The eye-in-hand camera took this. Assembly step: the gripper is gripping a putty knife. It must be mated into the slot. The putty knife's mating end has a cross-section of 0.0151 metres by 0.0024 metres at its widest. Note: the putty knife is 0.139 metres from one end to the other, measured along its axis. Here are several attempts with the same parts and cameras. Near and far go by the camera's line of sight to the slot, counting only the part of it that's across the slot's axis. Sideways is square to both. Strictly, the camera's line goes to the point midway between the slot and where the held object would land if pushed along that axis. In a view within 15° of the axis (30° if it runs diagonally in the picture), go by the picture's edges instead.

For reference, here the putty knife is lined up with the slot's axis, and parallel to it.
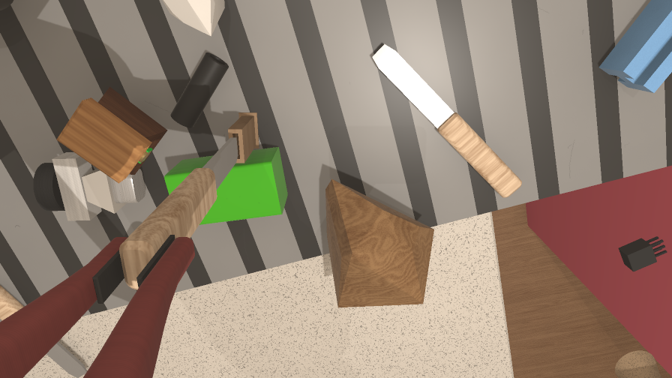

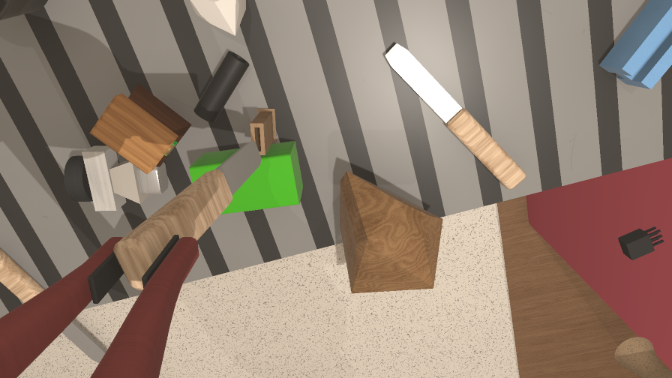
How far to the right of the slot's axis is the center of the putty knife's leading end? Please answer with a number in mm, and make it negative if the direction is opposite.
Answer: 3

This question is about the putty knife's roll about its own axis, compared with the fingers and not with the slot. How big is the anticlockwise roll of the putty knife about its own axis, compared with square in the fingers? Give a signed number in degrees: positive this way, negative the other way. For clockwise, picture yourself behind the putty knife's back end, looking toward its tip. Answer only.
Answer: 17

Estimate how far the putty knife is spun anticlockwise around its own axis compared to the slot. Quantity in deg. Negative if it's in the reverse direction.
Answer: 17

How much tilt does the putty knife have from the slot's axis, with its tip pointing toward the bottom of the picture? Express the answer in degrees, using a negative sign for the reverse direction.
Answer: 1

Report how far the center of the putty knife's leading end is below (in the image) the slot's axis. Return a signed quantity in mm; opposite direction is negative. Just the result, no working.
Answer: 2
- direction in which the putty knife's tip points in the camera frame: [0.10, -0.32, 0.94]

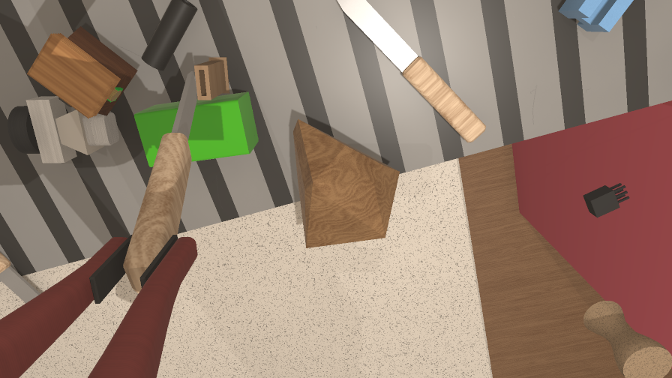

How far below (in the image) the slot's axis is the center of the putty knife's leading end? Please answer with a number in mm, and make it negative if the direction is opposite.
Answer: -3

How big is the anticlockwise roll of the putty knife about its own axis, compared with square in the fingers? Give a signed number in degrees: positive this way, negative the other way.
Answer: -2

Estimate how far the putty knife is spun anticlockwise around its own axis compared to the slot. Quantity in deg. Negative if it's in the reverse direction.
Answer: -1

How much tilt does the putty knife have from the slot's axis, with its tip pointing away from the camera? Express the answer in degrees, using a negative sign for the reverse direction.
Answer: 1

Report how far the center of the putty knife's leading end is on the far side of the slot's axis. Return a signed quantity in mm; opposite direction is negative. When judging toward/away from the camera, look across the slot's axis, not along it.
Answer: -6
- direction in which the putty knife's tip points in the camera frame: [-0.14, -0.63, 0.77]

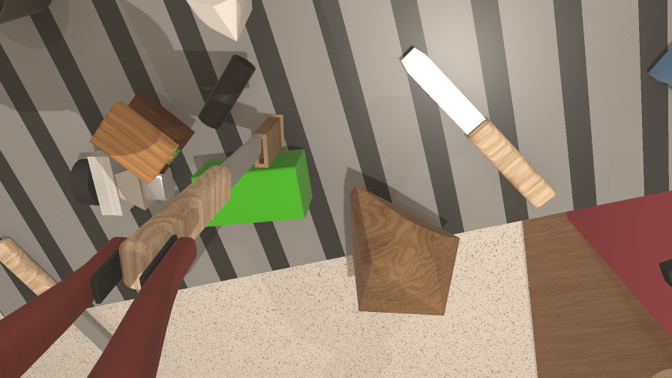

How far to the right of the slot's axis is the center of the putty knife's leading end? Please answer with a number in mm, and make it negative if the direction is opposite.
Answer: 1

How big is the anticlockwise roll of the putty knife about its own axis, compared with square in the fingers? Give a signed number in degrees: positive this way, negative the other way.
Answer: -5

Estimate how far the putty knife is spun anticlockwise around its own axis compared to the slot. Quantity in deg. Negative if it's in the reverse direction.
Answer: -5

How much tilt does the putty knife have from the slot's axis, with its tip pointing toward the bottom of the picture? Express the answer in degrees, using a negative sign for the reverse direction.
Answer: 2

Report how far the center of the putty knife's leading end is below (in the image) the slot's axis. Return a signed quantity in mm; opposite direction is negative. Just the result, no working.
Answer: -6
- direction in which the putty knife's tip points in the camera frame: [0.12, -0.36, 0.93]

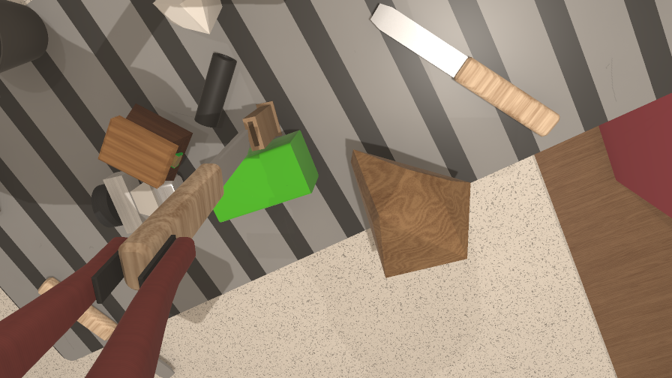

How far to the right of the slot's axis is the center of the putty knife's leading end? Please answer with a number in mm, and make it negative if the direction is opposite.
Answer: 0

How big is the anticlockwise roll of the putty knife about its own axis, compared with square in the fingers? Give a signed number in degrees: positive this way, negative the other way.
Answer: 0

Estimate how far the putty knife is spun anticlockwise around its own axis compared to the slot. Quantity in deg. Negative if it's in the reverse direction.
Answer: -13

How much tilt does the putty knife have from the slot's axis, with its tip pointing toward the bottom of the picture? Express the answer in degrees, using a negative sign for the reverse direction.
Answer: -2

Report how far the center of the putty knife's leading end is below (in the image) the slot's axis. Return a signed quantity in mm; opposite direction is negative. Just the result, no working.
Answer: 0
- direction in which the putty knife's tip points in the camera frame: [0.06, -0.38, 0.92]

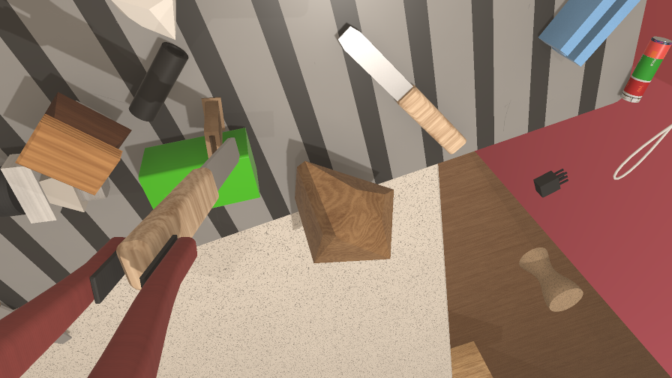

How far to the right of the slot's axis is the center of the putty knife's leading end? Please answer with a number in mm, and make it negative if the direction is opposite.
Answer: 13

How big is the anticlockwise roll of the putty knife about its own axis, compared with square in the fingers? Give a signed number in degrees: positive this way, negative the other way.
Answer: 11

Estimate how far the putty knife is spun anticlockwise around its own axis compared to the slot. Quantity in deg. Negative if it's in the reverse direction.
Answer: 11

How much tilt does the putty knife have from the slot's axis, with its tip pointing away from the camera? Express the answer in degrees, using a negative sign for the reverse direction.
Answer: 16

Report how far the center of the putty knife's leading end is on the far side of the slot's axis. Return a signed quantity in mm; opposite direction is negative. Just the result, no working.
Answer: -2
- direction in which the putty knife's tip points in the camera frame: [0.00, -0.34, 0.94]

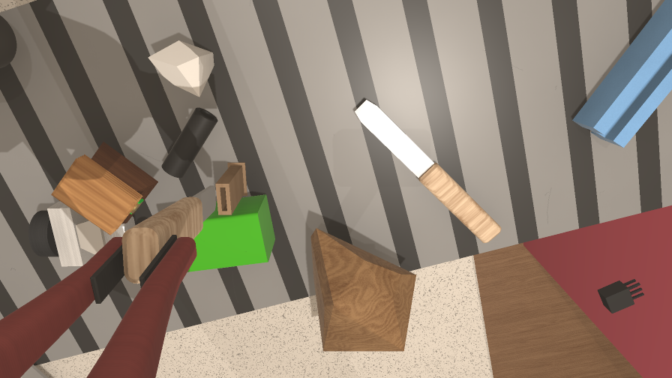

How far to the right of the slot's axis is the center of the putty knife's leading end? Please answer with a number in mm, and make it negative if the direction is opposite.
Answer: -4

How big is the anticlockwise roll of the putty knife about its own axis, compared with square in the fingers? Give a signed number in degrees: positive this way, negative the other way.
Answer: 1

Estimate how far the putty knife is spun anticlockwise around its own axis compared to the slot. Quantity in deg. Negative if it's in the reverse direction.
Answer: 0

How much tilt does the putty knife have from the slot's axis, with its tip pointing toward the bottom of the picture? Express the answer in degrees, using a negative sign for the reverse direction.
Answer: 13

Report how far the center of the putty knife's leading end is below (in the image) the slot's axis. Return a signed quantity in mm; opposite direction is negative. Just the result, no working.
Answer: -4
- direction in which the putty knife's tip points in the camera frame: [-0.11, -0.10, 0.99]

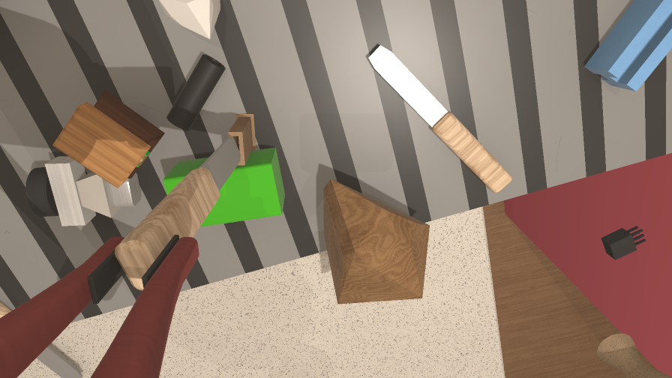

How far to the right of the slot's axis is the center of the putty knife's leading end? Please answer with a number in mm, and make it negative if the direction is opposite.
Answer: -1

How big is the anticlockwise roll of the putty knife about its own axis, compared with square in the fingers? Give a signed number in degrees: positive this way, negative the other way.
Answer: 19

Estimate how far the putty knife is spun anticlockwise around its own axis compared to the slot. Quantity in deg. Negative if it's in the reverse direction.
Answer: 19

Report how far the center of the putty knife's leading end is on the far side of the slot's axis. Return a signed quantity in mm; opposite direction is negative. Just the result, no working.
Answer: -1
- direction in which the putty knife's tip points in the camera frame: [0.00, -0.34, 0.94]
